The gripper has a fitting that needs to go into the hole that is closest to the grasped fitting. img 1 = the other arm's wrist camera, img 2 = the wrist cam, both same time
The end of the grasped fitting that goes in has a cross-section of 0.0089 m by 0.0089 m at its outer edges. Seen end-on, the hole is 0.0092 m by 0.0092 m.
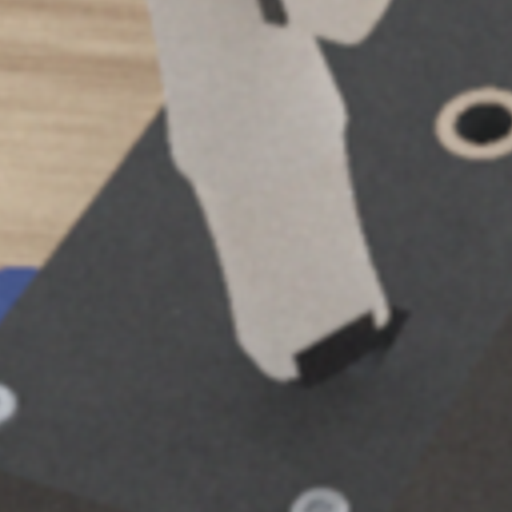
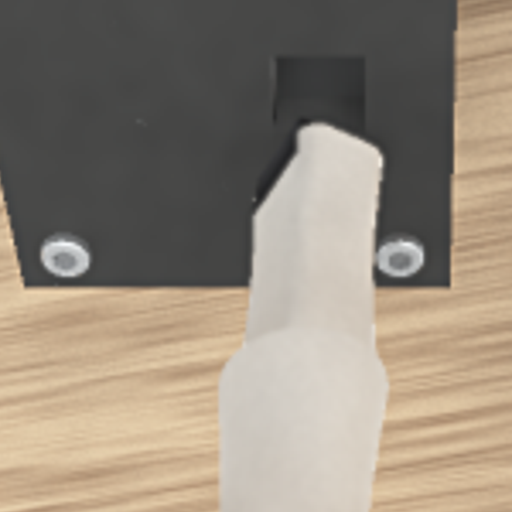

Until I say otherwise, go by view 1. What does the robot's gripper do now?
Roll the fitting 30 degrees counterclockwise, as seen from its tail end. Move the fitting 3.1 mm right and 3.9 mm away from the camera. Then push it straight in.

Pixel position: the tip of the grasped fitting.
(323,360)

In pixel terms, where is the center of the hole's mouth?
(350,332)

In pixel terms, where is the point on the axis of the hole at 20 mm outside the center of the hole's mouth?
(314,199)

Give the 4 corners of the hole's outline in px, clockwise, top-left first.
(330,287), (412,311), (370,379), (286,354)

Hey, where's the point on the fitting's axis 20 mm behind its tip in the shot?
(285,226)

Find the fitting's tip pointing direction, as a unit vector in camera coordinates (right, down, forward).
[0.00, 0.62, 0.79]

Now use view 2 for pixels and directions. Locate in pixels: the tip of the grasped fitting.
(320,144)

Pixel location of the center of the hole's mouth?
(318,94)

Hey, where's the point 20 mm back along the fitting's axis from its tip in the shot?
(310,283)

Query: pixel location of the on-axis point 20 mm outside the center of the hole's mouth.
(308,230)

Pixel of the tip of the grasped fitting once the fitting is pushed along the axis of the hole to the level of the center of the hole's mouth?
(320,134)

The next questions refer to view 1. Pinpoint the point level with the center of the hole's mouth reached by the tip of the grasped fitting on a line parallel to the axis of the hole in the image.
(326,370)
